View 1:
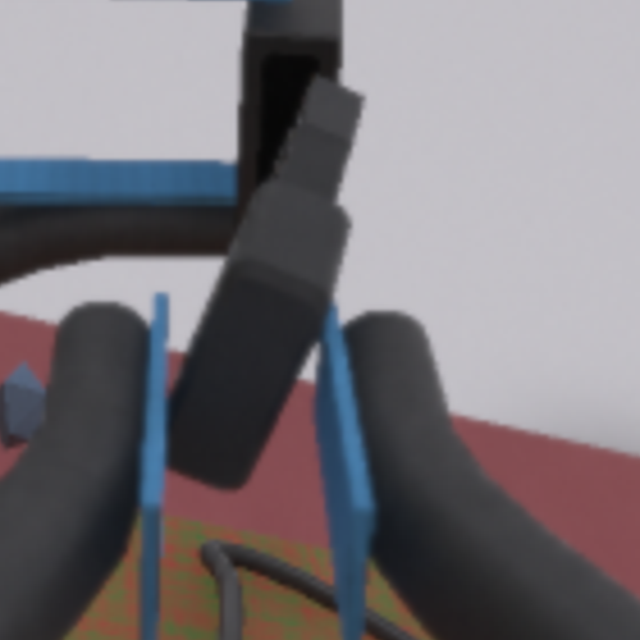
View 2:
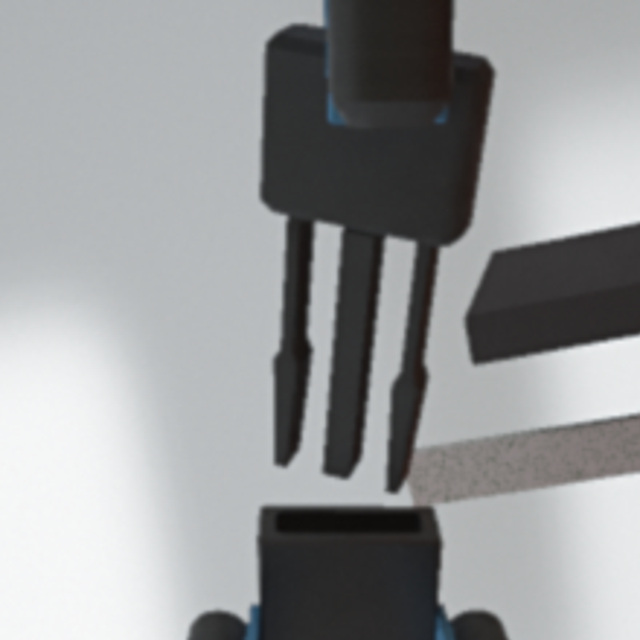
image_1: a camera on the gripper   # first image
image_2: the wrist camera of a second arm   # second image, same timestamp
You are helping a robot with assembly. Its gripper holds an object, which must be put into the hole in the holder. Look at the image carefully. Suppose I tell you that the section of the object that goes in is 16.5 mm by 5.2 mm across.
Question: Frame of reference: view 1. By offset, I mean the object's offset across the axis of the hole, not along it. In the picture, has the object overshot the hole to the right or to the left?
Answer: It has overshot to the right.

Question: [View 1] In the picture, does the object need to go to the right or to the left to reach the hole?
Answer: It needs to go to the left.

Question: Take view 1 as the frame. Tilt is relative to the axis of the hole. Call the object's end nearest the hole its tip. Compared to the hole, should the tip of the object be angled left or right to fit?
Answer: Left.

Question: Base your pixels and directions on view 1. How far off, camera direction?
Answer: 0.8 mm too close to the camera.

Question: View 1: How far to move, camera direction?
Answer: 0.8 mm away from the camera.

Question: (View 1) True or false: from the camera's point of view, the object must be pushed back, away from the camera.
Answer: True

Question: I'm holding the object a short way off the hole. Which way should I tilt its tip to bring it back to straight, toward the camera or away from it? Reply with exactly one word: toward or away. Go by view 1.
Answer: away

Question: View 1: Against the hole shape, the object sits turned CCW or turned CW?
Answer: CW

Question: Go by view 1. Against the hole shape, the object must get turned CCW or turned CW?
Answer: CCW

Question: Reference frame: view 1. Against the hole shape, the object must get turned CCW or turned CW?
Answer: CCW

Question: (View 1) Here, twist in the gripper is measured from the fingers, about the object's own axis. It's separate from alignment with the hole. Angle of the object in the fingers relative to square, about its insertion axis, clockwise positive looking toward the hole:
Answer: +18°

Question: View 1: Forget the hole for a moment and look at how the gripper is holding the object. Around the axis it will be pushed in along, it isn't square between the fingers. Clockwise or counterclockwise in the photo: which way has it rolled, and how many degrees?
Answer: clockwise, 18 degrees

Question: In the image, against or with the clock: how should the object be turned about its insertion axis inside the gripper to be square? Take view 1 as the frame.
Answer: against the clock
